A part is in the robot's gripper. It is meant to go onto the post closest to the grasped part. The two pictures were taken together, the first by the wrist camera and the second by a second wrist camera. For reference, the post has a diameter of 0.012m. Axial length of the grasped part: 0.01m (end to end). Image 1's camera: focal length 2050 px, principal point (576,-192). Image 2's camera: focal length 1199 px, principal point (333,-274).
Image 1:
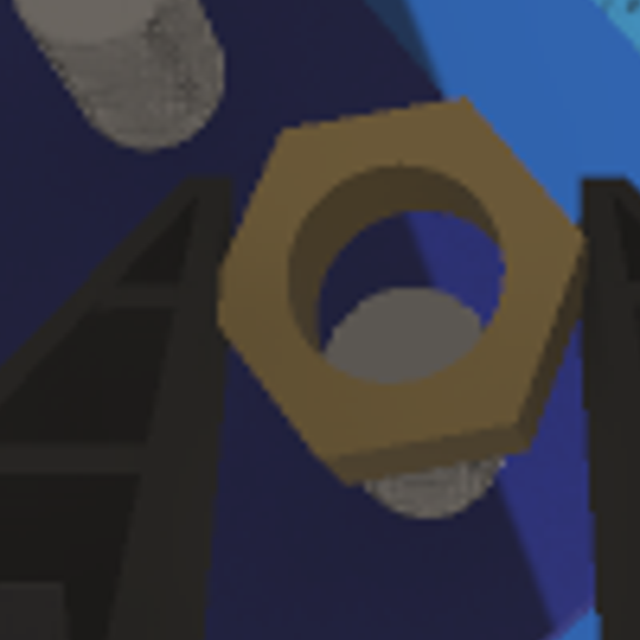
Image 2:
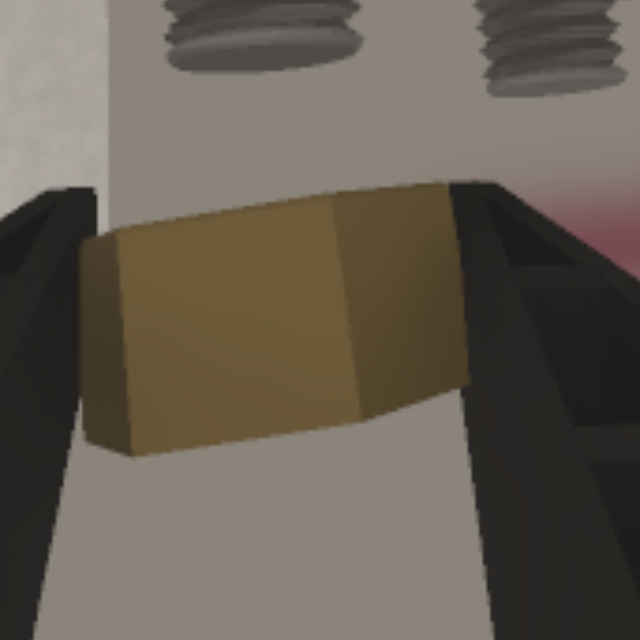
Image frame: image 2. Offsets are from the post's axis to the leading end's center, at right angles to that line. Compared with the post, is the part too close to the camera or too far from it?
Too far
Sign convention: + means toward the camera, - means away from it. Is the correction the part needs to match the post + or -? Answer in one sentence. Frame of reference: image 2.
The correction is +.
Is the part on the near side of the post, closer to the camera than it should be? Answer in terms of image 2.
No
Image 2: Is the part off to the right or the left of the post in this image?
The left
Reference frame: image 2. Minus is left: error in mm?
-0.9 mm
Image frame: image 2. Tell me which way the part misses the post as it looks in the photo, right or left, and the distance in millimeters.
Left, 0.9 millimeters
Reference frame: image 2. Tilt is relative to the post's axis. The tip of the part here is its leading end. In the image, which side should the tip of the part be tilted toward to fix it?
Right
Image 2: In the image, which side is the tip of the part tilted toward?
Left
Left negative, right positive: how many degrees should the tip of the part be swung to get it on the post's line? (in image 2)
4°
